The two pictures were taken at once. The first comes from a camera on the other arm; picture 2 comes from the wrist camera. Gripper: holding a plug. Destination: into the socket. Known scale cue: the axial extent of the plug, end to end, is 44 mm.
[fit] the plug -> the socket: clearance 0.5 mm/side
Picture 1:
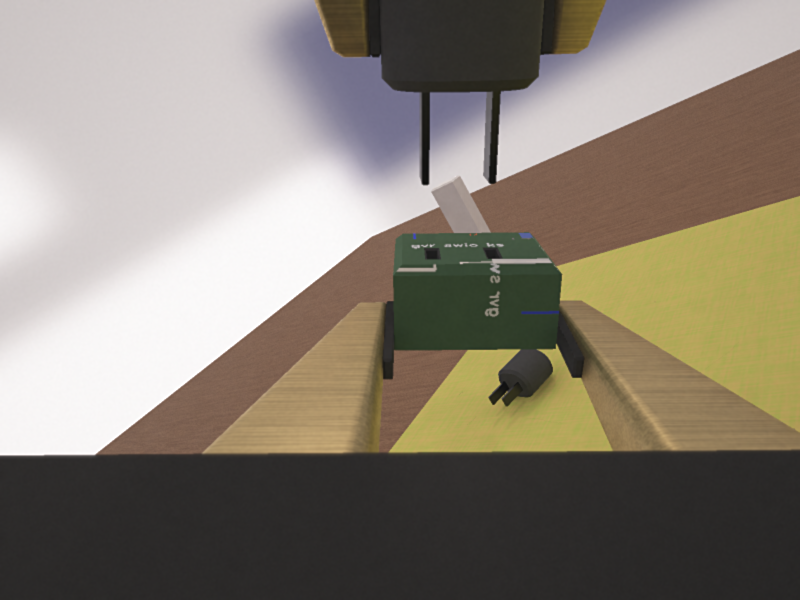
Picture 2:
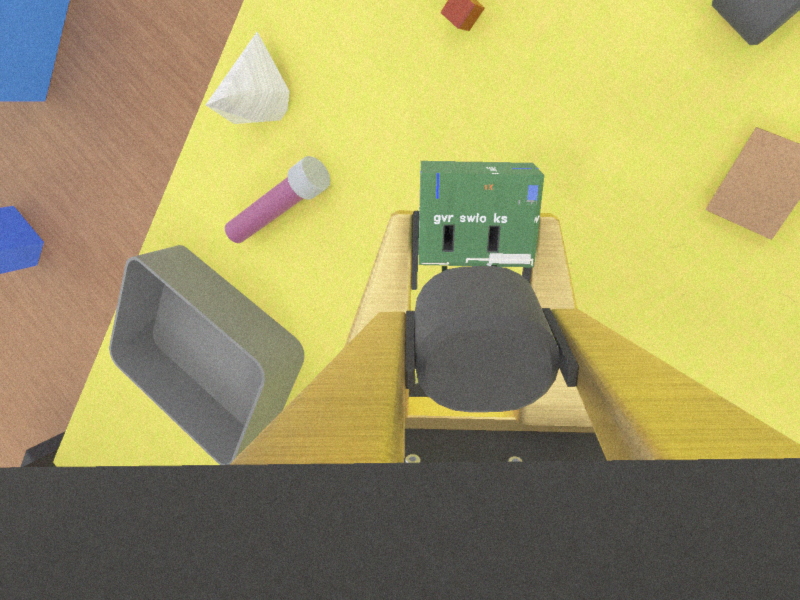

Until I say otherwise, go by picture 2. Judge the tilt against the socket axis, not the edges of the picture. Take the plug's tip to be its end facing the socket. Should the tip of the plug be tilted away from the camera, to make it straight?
Yes

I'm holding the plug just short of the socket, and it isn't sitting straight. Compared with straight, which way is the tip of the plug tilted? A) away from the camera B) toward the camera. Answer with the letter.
B

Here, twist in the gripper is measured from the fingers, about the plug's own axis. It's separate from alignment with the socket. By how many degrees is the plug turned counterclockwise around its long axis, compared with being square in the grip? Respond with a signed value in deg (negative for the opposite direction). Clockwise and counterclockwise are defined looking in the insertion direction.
0

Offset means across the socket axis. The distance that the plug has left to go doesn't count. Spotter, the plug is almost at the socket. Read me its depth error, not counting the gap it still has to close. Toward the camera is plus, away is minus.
-4.0 mm

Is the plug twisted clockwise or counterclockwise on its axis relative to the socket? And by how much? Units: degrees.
counterclockwise, 2°

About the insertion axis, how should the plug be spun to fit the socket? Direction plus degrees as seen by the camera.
CW 2°
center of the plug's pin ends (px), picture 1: (457, 181)
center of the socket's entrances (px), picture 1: (462, 253)
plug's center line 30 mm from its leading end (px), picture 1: (460, 11)
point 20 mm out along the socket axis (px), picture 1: (464, 157)
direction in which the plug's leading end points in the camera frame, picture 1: [0.01, 0.92, 0.39]
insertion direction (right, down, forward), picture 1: [0.01, 0.94, 0.35]
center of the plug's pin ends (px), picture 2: (468, 275)
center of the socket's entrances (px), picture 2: (471, 238)
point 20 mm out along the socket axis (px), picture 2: (478, 264)
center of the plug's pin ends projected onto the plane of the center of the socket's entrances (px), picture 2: (463, 254)
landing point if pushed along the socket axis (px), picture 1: (455, 260)
